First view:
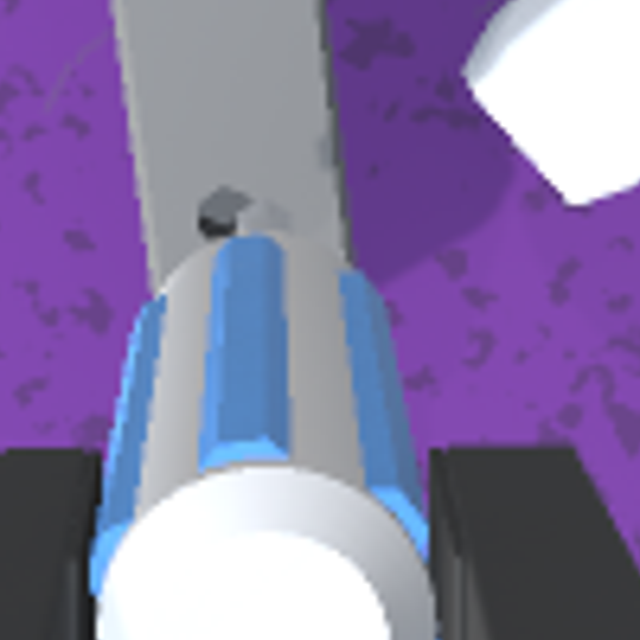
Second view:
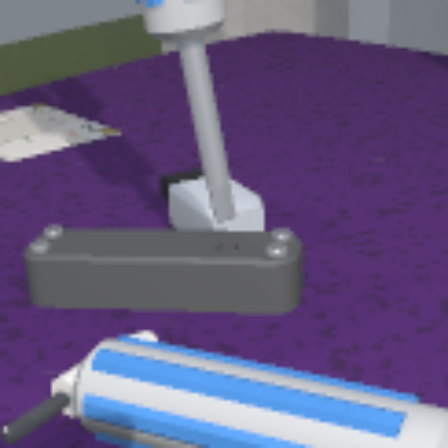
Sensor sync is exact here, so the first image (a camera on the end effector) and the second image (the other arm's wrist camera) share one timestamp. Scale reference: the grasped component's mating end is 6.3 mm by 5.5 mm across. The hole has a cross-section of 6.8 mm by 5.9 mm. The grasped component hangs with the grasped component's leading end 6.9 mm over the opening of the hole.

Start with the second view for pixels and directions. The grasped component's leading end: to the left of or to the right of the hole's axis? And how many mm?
0 mm
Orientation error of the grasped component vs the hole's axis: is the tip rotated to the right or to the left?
Right
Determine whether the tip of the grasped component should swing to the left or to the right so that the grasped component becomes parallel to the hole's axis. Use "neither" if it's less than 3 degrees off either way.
Left
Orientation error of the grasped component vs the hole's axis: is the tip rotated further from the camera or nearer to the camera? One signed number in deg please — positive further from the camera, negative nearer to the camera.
1
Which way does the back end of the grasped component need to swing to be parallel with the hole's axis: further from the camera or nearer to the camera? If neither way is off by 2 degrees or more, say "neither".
neither
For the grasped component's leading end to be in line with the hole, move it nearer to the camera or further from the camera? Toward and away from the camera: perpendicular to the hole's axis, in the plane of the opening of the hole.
Nearer
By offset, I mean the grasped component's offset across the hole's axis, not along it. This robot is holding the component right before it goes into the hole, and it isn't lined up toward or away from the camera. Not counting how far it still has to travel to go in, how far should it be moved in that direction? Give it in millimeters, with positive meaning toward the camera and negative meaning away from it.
+4 mm
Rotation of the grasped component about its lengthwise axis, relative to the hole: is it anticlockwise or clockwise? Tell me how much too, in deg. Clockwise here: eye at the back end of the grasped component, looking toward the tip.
6 degrees clockwise
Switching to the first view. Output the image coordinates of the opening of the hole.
(227, 217)
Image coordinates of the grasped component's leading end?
(264, 228)
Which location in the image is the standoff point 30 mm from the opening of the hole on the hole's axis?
(243, 314)
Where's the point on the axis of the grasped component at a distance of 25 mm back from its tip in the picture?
(264, 279)
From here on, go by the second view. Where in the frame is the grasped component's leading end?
(225, 217)
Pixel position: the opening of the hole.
(226, 246)
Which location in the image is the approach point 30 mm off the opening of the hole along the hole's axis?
(221, 136)
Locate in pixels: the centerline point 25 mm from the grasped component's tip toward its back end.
(207, 128)
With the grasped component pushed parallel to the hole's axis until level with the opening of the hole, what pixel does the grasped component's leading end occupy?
(226, 241)
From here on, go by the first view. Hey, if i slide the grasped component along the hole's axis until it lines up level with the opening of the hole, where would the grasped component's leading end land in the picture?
(260, 207)
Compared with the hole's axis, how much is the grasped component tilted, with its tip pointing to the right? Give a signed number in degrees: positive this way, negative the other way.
2
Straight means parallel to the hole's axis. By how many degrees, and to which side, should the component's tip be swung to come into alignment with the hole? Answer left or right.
2 degrees, left
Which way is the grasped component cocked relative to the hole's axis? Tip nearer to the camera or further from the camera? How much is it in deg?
7 degrees further
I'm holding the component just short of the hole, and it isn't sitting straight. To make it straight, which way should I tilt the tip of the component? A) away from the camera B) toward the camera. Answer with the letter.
B
